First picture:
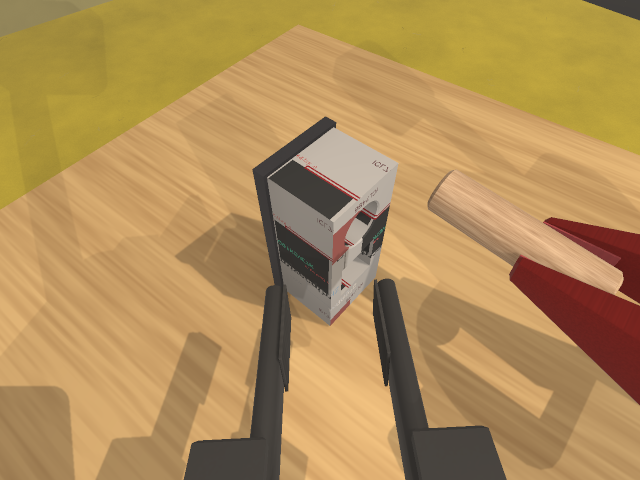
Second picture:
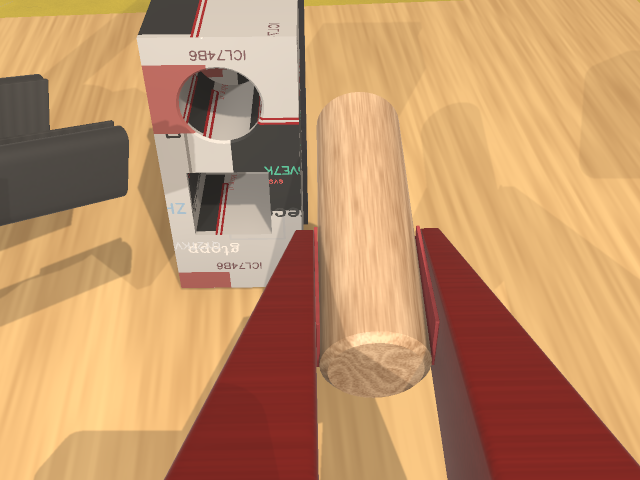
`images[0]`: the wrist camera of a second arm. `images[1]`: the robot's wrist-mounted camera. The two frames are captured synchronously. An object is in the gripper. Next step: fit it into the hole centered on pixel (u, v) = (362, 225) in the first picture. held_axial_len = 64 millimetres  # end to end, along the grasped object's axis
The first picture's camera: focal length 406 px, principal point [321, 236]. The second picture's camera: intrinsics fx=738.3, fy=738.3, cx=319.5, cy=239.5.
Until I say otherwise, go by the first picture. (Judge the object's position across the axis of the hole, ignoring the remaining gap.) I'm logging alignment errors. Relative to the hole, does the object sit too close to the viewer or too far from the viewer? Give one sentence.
It sits too far from the viewer.

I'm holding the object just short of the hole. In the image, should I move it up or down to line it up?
down

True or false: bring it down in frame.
True

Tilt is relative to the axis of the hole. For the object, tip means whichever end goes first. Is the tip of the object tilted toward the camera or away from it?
toward

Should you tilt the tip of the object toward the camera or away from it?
away

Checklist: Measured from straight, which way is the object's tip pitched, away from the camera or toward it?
The tip is pitched 4° toward the camera.

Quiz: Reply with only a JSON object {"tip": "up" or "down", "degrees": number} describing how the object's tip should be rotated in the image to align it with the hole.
{"tip": "down", "degrees": 3}
